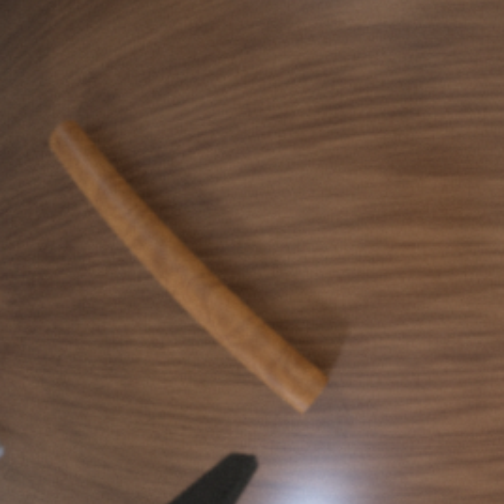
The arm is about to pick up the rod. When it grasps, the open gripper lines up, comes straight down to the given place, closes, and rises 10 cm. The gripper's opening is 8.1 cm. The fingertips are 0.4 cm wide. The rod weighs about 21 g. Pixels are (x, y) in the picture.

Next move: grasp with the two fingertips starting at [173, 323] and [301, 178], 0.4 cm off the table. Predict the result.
It's held firmly, and lifts cleanly.
